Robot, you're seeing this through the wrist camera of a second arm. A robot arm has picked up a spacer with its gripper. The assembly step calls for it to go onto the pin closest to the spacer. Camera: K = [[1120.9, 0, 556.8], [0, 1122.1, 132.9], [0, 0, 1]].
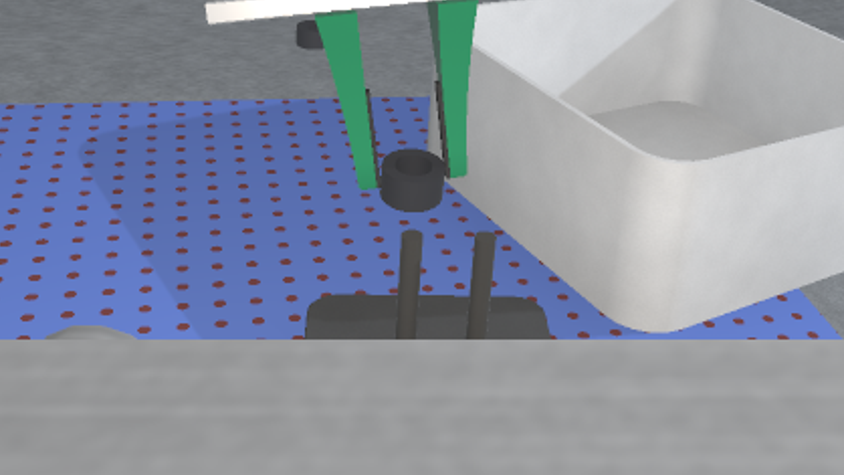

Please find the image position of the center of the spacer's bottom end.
(411, 195)

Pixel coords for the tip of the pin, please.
(412, 235)

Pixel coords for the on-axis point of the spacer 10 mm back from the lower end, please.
(413, 166)

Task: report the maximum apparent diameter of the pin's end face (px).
22 px

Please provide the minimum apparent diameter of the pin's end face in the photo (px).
11 px

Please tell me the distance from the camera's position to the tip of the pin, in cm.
33.9 cm

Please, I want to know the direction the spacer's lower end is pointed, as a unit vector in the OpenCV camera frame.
[-0.14, 0.86, 0.50]

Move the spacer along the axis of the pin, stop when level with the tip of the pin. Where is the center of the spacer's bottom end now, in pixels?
(409, 231)

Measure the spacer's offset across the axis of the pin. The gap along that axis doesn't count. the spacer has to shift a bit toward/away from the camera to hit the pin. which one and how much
toward, 2.3 mm

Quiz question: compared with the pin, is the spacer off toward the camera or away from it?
Away from it

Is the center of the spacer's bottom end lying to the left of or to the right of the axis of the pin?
left
